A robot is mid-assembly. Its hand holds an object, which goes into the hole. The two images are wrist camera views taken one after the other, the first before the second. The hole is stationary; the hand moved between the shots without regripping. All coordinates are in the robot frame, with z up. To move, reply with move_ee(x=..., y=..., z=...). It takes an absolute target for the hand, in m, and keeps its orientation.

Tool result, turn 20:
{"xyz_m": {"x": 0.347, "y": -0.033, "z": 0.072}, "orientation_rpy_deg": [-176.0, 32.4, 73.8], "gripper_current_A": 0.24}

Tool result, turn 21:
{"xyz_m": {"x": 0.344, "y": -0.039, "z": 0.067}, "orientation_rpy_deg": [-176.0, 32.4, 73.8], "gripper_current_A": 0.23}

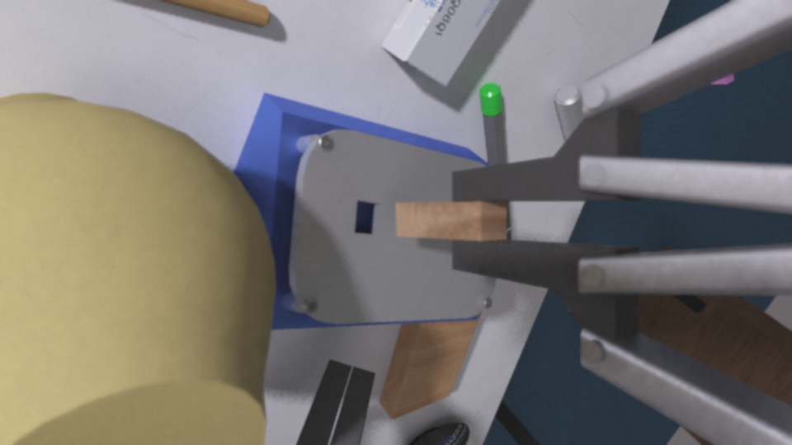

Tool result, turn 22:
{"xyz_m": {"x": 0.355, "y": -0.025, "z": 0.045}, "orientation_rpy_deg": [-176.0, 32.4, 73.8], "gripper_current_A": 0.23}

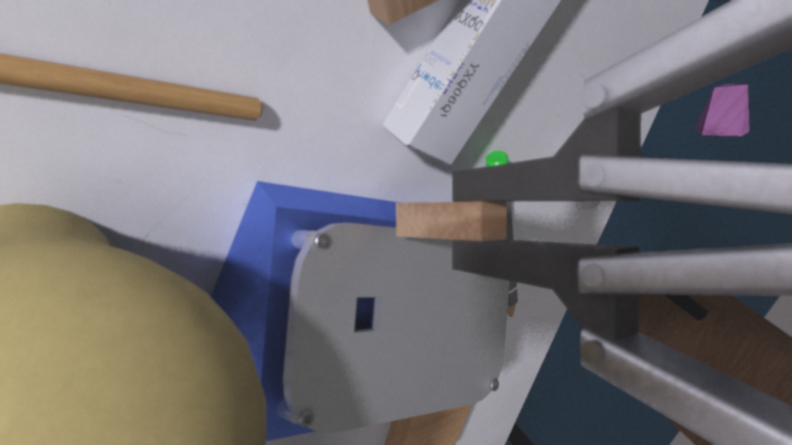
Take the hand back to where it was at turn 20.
move_ee(x=0.347, y=-0.033, z=0.072)

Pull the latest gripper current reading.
0.23 A

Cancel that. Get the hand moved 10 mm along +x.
move_ee(x=0.365, y=-0.025, z=0.045)
